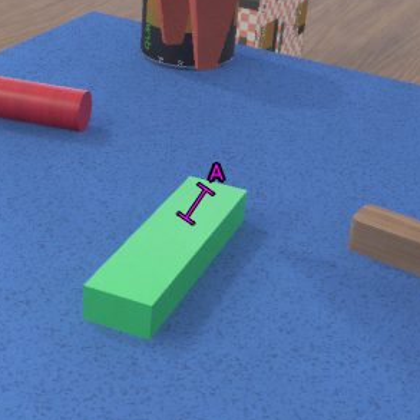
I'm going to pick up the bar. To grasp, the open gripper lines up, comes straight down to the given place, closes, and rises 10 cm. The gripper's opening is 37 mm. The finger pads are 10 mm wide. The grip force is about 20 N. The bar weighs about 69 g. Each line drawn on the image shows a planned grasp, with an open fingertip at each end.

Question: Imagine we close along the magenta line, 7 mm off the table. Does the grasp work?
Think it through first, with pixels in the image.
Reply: Open fingertips: (185, 218) and (205, 189)
Way in: a finger hits the bar at (194, 201).
Answer: No.
